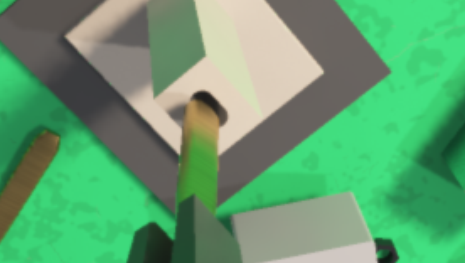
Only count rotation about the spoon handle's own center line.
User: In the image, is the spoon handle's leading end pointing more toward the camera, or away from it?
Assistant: Away
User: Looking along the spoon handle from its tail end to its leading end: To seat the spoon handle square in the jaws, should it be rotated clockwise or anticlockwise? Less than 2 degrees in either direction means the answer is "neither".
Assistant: Clockwise
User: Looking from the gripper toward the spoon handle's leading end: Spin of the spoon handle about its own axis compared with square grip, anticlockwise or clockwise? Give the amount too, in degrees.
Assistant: Anticlockwise, 16 degrees
